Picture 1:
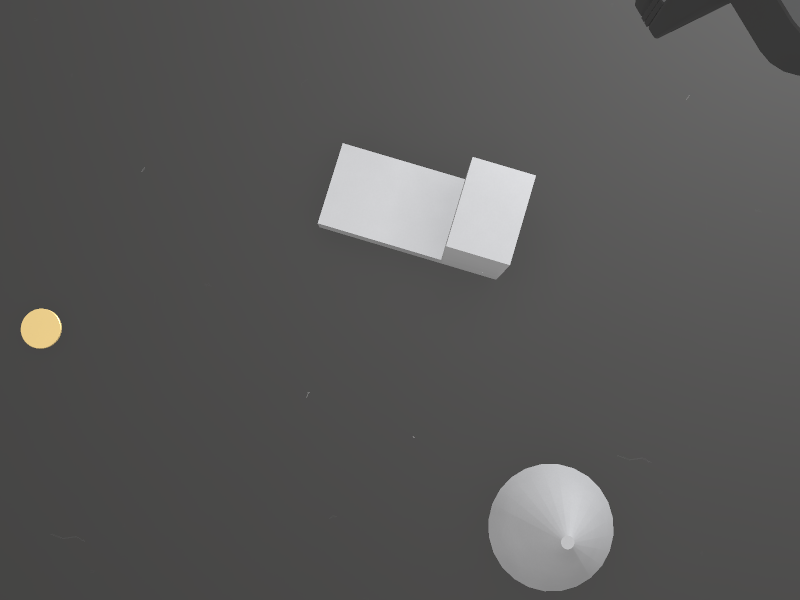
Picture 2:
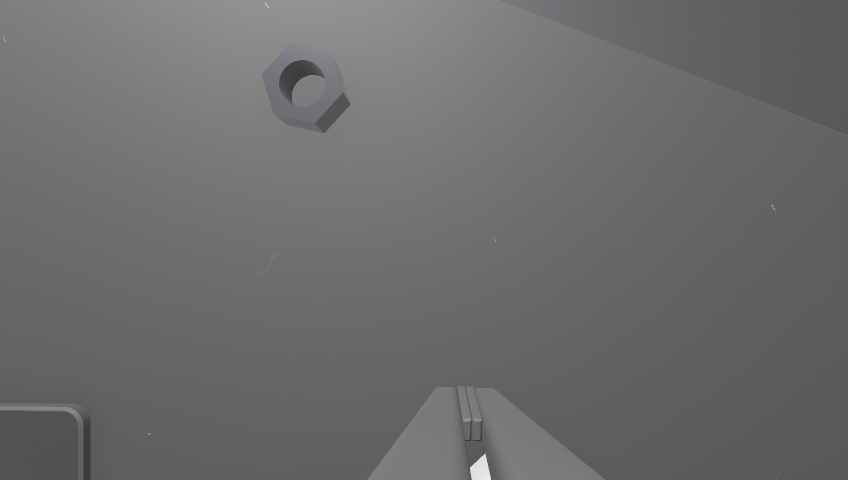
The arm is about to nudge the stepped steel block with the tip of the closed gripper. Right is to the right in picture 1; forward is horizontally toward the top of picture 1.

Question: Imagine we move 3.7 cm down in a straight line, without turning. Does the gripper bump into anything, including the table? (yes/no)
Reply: no
